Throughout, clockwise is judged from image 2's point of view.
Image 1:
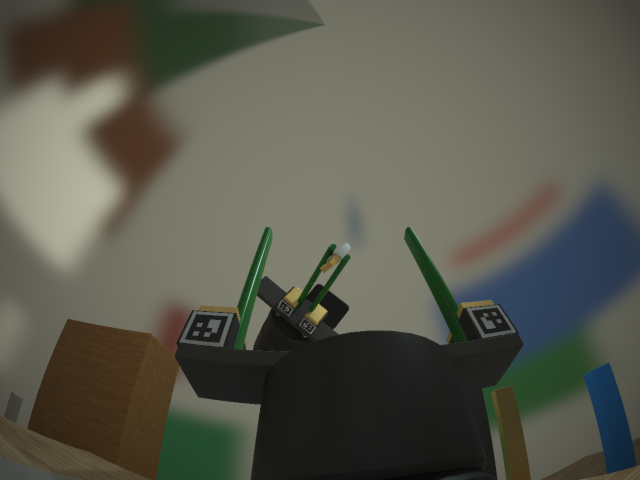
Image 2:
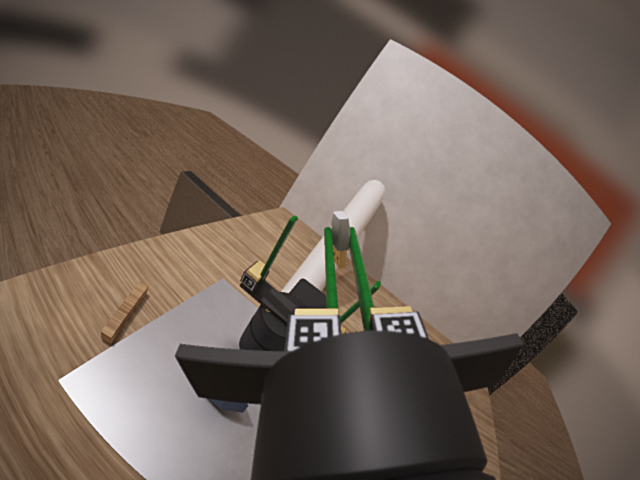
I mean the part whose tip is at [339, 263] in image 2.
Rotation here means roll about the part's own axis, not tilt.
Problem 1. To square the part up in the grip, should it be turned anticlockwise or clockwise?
Clockwise
